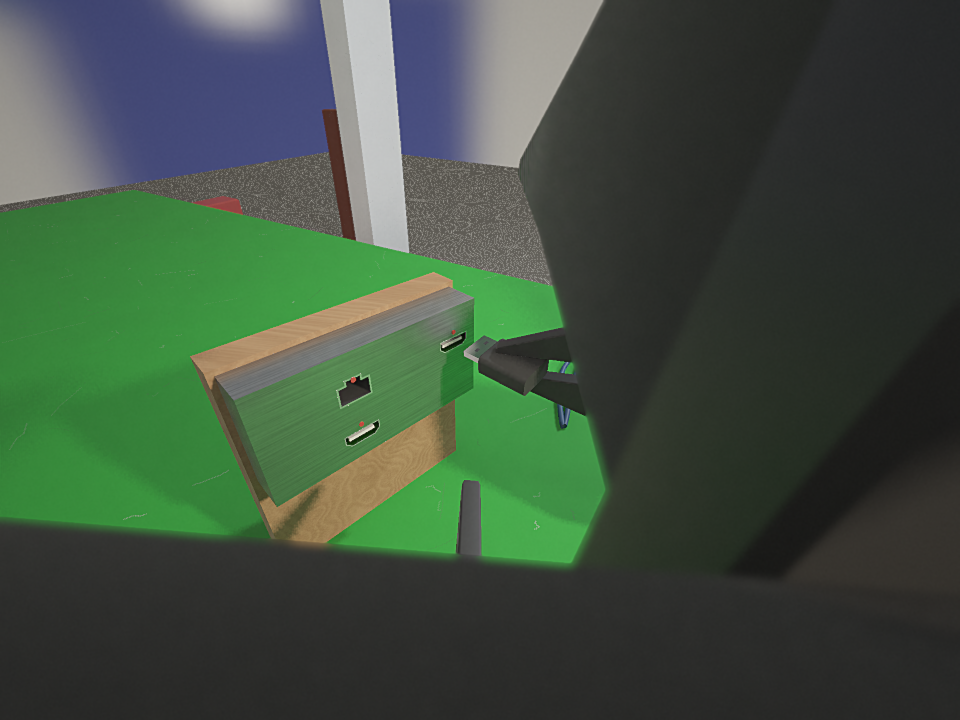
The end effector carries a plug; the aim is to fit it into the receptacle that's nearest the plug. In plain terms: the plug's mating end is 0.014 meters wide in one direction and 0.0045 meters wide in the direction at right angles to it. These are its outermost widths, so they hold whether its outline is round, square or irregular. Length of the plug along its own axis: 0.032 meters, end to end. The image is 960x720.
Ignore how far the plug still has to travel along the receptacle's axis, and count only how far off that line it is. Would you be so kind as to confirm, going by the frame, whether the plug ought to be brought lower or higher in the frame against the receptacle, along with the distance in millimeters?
Lower, 2.7 mm

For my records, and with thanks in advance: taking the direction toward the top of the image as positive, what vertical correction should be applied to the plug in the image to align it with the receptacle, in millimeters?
-2.7 mm

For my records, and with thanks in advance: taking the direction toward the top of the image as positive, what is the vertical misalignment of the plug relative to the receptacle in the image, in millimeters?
+2.7 mm

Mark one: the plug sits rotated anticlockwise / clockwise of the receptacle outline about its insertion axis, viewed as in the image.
anticlockwise

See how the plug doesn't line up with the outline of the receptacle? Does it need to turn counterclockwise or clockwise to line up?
clockwise

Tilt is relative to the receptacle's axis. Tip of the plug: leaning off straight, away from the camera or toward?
Toward

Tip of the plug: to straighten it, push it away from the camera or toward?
Away

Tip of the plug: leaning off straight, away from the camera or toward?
Toward

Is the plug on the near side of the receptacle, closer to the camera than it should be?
No

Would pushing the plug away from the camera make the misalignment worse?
Yes

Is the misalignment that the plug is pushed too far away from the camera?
Yes
